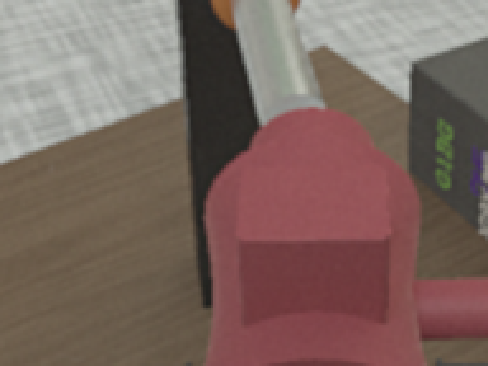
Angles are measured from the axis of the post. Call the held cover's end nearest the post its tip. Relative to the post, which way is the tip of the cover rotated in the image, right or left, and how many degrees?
Right, 10.1 degrees

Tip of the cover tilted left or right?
Right

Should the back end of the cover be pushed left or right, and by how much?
Right, 10.1°

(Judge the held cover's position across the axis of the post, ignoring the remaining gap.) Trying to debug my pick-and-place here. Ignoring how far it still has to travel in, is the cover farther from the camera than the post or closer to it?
Closer

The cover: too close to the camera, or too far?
Too close

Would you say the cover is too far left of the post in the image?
No

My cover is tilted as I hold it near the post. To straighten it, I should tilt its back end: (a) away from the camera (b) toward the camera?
b
